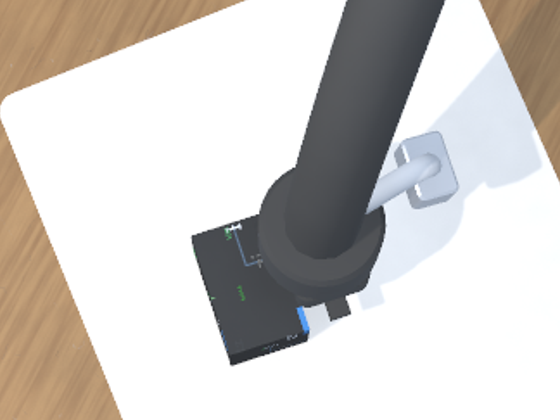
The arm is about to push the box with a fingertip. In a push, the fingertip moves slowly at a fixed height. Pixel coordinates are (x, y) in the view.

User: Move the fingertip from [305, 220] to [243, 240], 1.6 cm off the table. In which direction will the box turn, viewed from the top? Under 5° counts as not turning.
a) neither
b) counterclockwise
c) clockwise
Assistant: b
